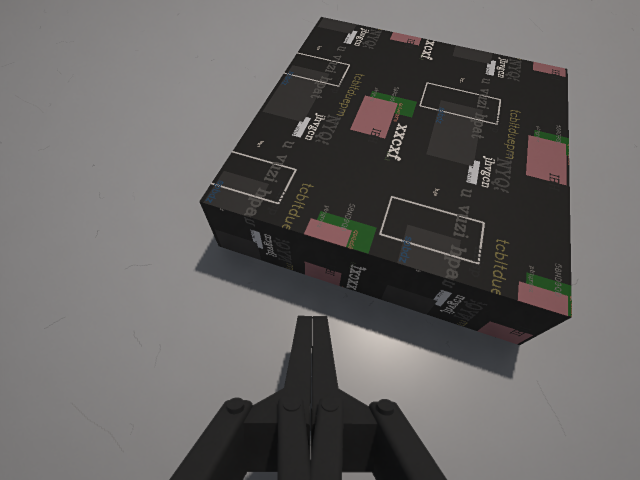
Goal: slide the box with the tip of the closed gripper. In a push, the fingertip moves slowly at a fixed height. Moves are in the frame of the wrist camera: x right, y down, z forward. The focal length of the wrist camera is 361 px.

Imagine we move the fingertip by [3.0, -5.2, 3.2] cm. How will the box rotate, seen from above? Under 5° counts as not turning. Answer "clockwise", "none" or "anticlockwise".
none

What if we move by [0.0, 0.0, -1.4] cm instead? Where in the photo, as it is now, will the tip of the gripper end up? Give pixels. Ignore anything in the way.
[311, 342]
